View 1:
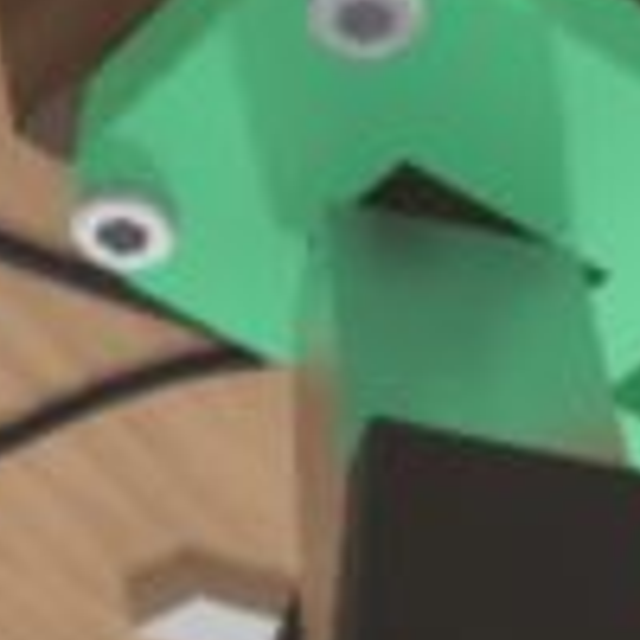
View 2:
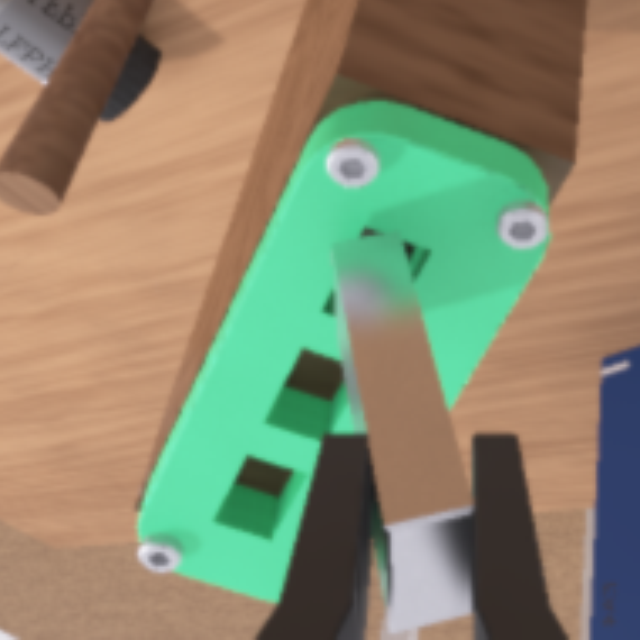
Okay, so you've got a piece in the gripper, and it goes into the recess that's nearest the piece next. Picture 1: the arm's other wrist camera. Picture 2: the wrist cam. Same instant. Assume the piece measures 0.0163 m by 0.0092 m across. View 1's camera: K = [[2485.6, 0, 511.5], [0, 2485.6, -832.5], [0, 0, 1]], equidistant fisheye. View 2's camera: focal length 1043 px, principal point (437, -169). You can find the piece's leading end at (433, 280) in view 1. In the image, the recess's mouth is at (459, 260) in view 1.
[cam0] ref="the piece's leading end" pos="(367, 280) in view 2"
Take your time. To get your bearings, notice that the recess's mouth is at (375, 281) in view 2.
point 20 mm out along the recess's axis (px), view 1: (464, 503)
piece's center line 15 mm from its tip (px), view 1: (451, 412)
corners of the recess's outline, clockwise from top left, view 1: (304, 242), (404, 158), (612, 275), (511, 353)
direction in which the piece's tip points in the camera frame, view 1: [-0.10, -0.11, 0.99]
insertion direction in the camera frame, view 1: [-0.03, -0.36, 0.93]
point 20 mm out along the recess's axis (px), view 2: (359, 410)
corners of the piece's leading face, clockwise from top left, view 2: (334, 242), (395, 231), (398, 317), (339, 328)
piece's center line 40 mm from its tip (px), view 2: (432, 574)
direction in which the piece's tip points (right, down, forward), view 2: [-0.23, -0.36, 0.91]
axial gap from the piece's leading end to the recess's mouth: 0.001 m
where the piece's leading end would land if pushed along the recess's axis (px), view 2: (368, 273)
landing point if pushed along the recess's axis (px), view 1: (432, 265)

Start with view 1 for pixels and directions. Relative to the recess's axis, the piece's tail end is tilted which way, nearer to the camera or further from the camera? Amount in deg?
nearer, 15°

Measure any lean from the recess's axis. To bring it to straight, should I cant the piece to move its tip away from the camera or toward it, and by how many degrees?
Tip toward the camera, 15°

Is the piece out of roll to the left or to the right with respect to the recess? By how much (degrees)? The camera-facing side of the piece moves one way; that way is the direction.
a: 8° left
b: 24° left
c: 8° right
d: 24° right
b

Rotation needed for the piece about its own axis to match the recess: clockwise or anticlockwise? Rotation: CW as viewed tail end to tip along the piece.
clockwise

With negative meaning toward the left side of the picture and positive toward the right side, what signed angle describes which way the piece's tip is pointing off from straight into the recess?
-4°

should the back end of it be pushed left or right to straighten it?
left

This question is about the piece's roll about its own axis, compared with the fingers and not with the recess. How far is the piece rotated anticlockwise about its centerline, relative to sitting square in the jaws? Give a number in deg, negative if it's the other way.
0

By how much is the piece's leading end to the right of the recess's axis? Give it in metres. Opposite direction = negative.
-0.002

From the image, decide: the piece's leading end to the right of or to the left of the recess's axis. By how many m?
left, 0.002 m
